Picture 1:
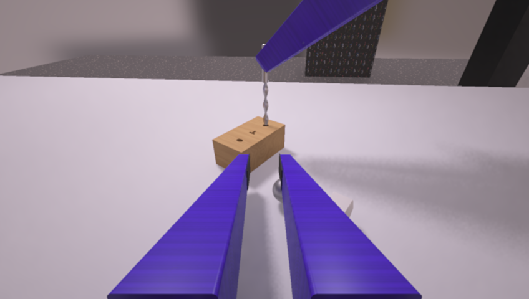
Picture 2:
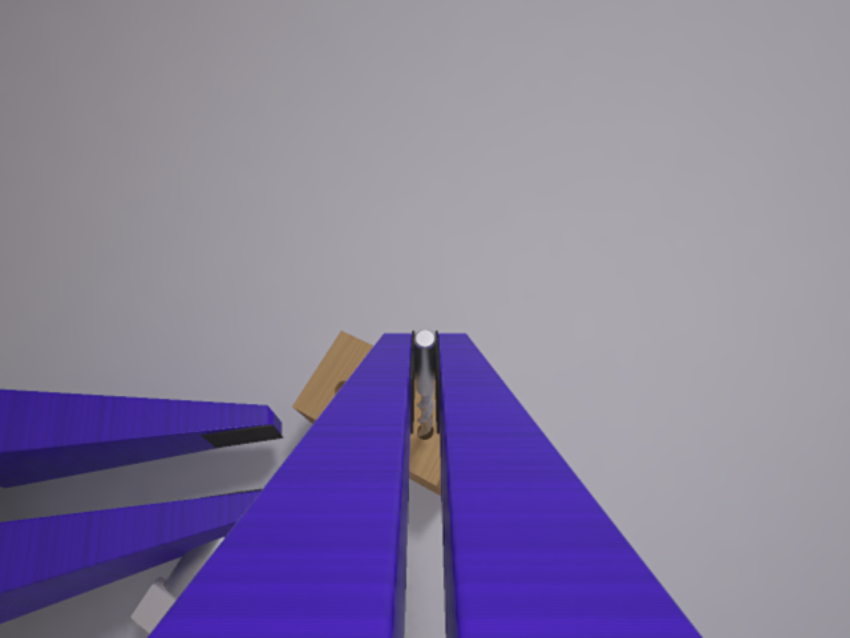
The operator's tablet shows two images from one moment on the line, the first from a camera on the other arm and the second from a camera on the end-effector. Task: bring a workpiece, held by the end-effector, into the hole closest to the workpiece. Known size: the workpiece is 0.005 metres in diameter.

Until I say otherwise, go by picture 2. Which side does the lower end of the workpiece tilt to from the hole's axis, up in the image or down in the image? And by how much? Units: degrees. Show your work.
Lower end at (425, 431)
50 mm back along its center line: (425, 365)
If it were straight, that would be at (384, 372)
The difference has a component of 5.4 px up in the image
At about 3.73 px/mm, that's 5.4 / 3.73 = 1.4 mm
Its upper end leans asin(1.4 / 50) = 2° that way, so its lower end points down in the image
Answer: 2° down
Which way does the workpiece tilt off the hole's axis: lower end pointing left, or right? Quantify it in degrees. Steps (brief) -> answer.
Lower end at (425, 431)
50 mm back along its center line: (425, 365)
If it were straight, that would be at (384, 372)
The difference has a component of 39.7 px right
At about 3.94 px/mm, that's 39.7 / 3.94 = 10.1 mm
Its upper end leans asin(10.1 / 50) = 12° that way, so its lower end points left
Answer: 12° left
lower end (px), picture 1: (265, 124)
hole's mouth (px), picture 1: (265, 125)
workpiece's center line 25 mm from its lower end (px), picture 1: (265, 95)
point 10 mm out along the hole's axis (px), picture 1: (265, 114)
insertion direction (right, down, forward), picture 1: [0.01, 0.85, 0.53]
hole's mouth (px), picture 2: (425, 431)
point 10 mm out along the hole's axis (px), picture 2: (418, 421)
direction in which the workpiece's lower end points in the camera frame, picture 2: [0.00, 0.48, 0.87]
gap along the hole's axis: 0.6 mm
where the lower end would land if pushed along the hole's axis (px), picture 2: (425, 431)
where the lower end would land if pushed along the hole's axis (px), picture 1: (265, 125)
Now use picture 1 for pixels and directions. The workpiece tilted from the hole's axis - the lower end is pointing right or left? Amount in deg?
0°
